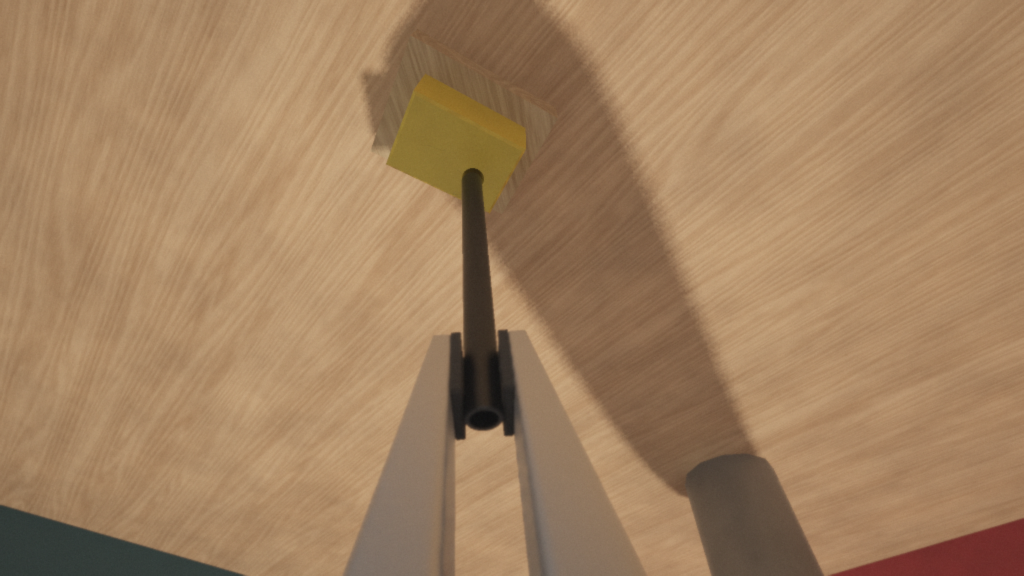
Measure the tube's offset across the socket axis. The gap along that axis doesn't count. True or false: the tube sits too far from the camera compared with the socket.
False
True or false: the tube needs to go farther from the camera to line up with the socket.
True
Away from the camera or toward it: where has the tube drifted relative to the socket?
Toward it
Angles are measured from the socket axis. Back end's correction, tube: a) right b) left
b
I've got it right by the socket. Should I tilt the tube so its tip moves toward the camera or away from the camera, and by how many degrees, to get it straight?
Tip toward the camera, 2°
